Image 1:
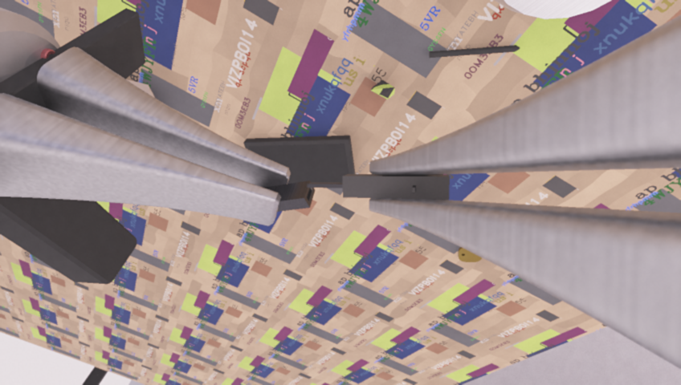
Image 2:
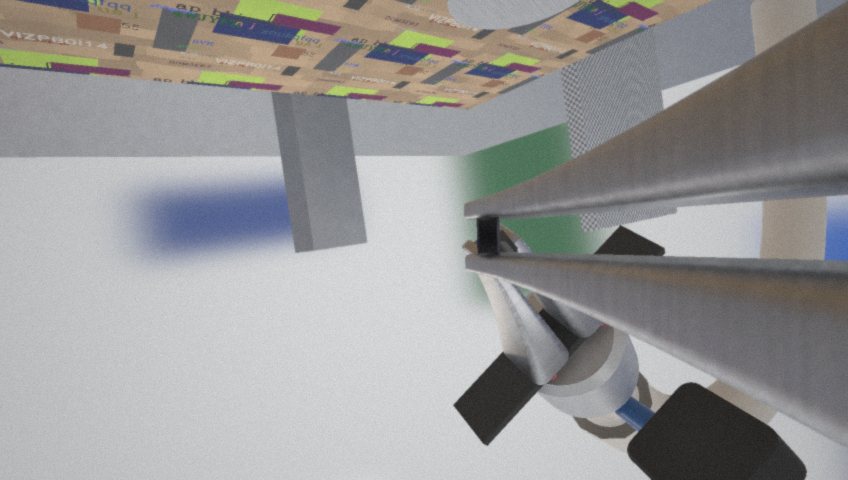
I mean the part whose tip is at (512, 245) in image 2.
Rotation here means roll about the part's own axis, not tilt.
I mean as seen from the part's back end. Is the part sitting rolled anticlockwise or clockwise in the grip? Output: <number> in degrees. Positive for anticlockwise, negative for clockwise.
7
